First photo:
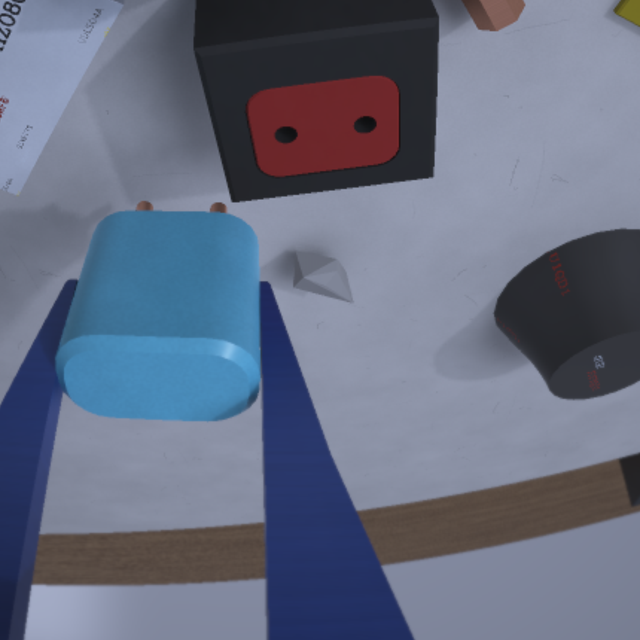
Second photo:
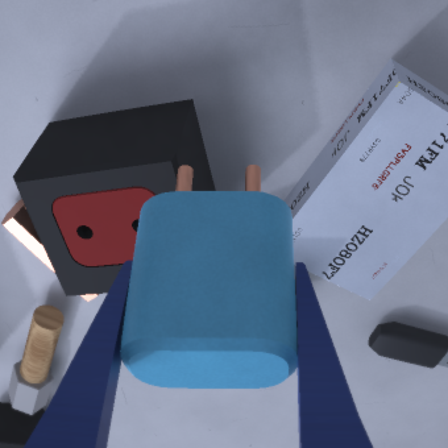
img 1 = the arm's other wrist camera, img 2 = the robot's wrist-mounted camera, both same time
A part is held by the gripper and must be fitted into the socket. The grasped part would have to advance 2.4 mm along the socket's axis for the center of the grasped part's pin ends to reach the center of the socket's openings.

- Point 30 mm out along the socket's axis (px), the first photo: (340, 226)

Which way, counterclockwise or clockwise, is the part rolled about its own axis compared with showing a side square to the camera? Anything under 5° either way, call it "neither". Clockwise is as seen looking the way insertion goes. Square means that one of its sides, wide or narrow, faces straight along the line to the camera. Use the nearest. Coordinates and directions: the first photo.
Counterclockwise

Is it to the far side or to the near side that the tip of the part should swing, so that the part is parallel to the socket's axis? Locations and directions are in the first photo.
Near side

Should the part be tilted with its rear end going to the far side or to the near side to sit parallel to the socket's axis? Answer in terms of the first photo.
Far side
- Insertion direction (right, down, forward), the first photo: [-0.02, -0.72, 0.69]
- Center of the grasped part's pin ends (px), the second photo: (219, 168)
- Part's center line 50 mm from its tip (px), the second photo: (210, 325)

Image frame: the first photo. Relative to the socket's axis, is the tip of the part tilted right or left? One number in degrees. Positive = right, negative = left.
1
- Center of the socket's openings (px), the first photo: (325, 129)
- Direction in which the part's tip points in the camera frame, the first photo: [0.01, -0.53, 0.85]

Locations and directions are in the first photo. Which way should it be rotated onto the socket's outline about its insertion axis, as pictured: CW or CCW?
CCW
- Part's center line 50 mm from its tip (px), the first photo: (161, 344)
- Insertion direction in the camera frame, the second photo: [0.02, -0.54, 0.84]
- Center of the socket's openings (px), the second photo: (112, 229)
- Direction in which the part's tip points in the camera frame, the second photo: [-0.02, -0.73, 0.69]
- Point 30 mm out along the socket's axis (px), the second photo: (88, 294)

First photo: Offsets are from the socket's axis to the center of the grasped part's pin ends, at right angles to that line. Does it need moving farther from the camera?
No.

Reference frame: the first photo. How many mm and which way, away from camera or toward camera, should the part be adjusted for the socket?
22.4 mm toward the camera.

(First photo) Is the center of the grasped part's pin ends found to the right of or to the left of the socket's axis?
Left

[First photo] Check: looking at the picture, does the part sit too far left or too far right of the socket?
Too far left
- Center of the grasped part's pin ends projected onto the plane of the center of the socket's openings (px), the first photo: (182, 200)
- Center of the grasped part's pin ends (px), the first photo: (181, 207)
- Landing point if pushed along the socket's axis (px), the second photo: (220, 164)
